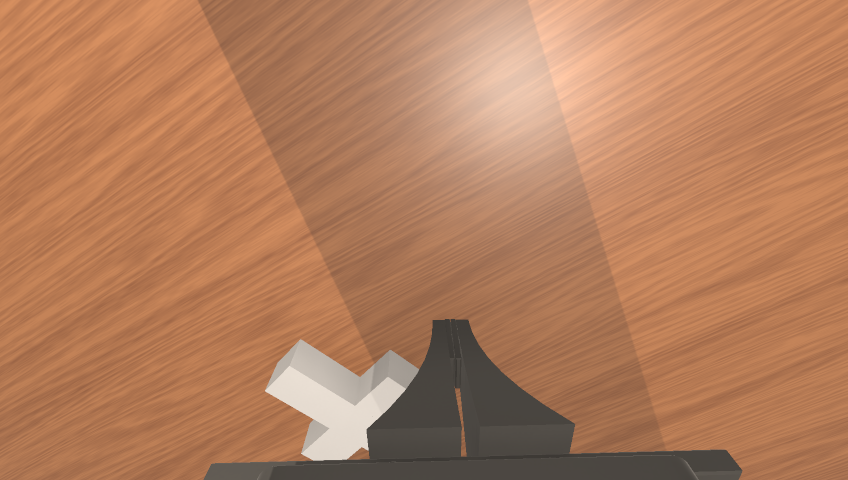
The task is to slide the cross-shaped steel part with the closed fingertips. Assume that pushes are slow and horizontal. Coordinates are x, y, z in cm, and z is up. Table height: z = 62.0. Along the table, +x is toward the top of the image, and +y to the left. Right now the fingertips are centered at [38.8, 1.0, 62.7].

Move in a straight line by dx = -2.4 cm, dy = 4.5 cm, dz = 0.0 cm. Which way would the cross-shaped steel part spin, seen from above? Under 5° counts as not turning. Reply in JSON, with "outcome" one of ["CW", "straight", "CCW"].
{"outcome": "CCW"}
